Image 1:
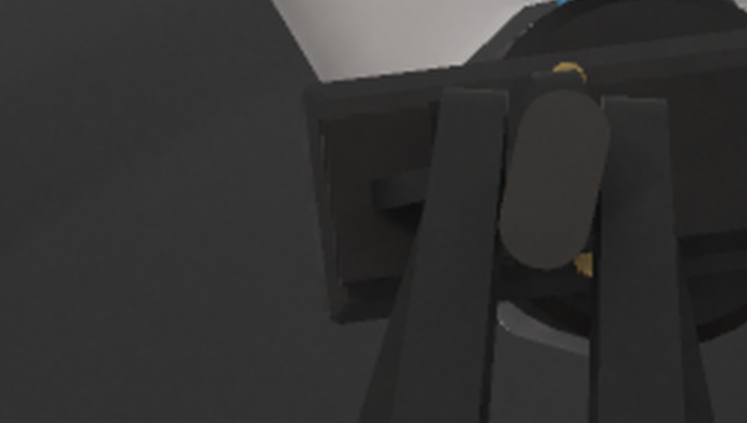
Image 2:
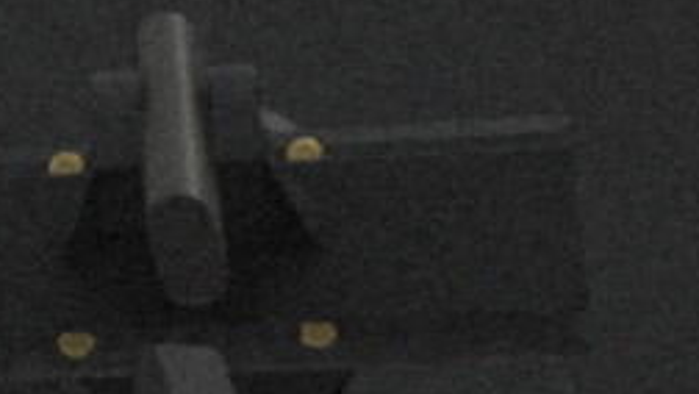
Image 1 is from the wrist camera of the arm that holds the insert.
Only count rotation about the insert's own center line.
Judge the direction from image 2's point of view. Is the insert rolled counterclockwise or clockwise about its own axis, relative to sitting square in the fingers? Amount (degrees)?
Counterclockwise, 10°
